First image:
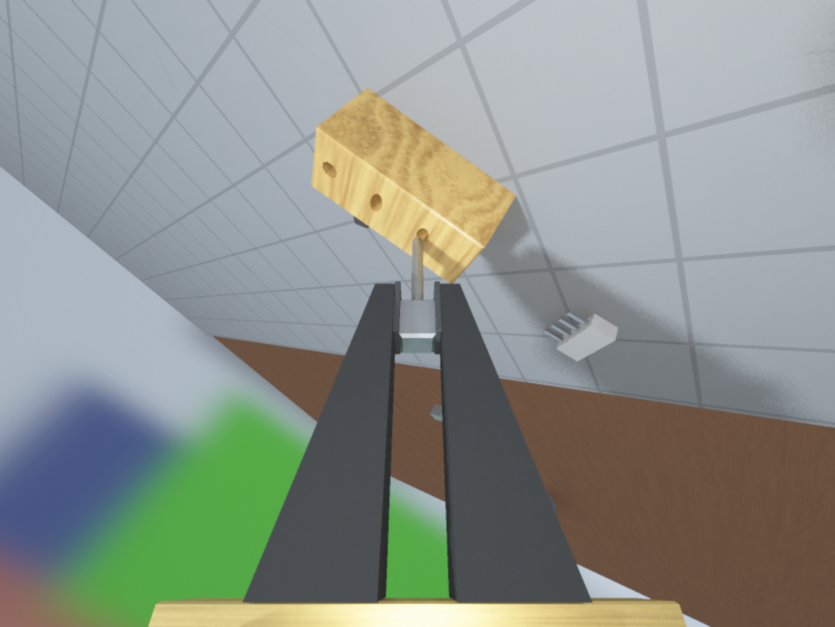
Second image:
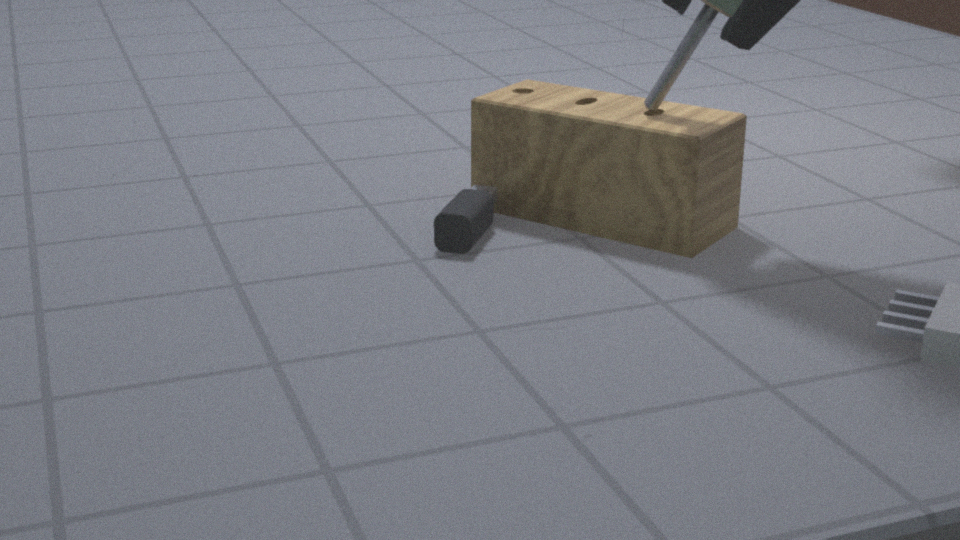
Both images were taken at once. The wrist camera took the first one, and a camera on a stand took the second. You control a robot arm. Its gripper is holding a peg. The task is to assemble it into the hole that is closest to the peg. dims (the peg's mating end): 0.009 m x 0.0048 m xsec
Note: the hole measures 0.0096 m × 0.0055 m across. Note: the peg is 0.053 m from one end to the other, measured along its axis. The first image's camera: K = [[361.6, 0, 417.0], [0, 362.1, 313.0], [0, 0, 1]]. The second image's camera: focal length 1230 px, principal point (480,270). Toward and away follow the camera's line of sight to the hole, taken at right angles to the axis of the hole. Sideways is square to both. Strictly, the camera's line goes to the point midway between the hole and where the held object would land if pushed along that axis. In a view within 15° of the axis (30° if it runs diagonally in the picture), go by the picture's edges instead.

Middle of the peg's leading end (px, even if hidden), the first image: (417,243)
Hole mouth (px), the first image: (422,235)
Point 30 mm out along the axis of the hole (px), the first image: (386,282)
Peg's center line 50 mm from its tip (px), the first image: (417,339)
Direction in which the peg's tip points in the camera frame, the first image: [0.00, -0.81, 0.59]
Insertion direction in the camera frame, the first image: [0.48, -0.73, 0.50]
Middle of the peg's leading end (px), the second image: (649,107)
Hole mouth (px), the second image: (654,112)
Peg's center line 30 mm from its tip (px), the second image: (702,23)
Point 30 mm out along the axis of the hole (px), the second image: (659,16)
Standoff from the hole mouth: 2 mm
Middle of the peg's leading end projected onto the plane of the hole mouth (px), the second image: (649,114)
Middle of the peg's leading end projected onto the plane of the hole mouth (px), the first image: (420,239)
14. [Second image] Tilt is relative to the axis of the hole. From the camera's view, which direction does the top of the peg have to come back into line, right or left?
Left
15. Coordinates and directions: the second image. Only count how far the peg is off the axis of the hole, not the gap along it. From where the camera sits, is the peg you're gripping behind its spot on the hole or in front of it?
In front
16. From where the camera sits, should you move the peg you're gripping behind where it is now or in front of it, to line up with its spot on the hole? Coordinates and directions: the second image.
Behind
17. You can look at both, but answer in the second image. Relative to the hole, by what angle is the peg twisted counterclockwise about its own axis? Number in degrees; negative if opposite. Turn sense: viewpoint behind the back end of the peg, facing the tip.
22
